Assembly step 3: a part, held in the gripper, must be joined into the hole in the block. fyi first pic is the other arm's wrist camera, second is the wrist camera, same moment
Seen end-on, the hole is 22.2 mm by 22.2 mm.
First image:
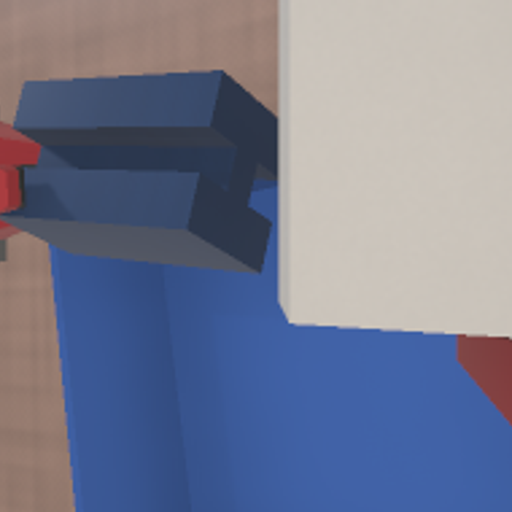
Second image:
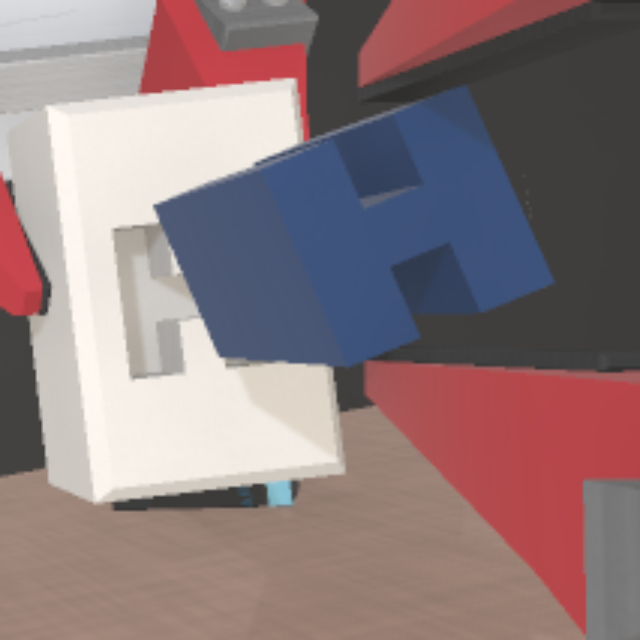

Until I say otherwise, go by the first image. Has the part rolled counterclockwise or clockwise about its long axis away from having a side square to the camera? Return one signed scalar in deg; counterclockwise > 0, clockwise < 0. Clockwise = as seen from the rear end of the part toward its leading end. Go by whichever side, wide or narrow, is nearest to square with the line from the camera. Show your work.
Across its leading end, its midline runs from (225, 253) to (259, 101)
Square to the camera, that would run from (238, 256) to (247, 95)
So it's rolled about 18° counterclockwise
=> 18
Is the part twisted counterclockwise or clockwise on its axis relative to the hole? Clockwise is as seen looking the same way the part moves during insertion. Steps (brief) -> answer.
Across its leading end, its midline runs from (225, 253) to (259, 101)
Matched to the hole, that would run from (236, 256) to (248, 96)
So it's rolled about 16° counterclockwise
=> counterclockwise
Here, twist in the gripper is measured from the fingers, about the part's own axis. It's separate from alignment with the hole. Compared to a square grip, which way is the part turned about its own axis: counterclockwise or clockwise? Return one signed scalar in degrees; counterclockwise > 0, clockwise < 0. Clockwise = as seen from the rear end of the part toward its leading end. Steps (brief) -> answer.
Across its leading end, its midline runs from (225, 253) to (259, 101)
Square in the fingers, that would run from (240, 255) to (244, 95)
So it's rolled about 22° counterclockwise
=> 22
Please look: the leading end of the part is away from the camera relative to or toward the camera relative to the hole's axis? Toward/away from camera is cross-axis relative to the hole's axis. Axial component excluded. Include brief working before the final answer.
The first image: leading end at (242, 176), hole at (380, 152)
The second image: leading end at (263, 248), hole at (196, 295)
Let g be the gap along the axis, d the offset away from the first image's camera, and s the offset downward in the first image
s ≈ 2.0 mm
In the first image it looks 16.7 mm out along the axis: 0.94 g - 0.35 d = 16.7
In the second image it looks -5.3 mm across the axis (down is positive): 1.0 d + 0.05 s = -5.3
Solving: g = 15.8 mm, d = -5.4 mm
=> toward
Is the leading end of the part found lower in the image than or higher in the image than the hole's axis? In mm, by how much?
lower, 2.0 mm
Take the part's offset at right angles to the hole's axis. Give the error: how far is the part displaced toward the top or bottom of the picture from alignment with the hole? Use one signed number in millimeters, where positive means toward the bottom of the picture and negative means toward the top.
+2.0 mm
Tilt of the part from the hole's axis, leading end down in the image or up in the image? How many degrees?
down, 4°
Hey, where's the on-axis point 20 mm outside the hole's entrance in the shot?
(232, 162)
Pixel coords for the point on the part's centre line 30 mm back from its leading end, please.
(64, 171)
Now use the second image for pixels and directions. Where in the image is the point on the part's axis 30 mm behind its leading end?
(389, 228)
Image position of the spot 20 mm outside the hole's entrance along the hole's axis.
(266, 289)
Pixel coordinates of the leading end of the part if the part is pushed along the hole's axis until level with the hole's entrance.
(208, 257)
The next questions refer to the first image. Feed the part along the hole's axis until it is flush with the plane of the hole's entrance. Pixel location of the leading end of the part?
(364, 170)
